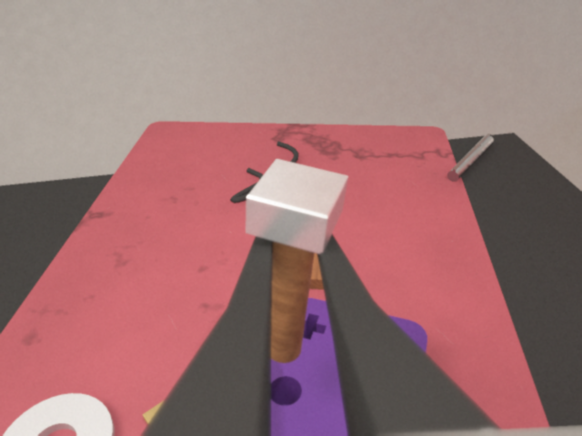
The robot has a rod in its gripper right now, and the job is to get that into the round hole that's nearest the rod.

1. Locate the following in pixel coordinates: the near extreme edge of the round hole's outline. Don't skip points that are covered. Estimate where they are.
(285, 405)
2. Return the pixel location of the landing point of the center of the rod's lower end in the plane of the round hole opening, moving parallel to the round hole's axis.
(285, 396)
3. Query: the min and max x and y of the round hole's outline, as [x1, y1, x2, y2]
[268, 376, 301, 405]
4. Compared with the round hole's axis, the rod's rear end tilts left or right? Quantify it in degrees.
Right, 6°
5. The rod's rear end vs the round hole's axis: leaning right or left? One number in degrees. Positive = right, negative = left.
6
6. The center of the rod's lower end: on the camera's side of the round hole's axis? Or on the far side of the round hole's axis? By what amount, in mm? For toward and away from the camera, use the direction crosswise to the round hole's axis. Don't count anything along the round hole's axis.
Camera's side, 3 mm
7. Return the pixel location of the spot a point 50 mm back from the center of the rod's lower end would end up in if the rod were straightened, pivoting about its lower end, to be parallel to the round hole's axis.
(278, 260)
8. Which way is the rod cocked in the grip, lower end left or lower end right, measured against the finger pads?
Left
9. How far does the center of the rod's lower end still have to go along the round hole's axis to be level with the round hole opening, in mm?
33 mm
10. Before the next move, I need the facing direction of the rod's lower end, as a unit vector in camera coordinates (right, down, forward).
[-0.07, 0.80, 0.59]
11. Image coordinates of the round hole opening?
(285, 390)
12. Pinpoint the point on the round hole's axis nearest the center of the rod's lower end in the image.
(282, 345)
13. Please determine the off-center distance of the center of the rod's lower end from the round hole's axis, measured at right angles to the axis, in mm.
3 mm
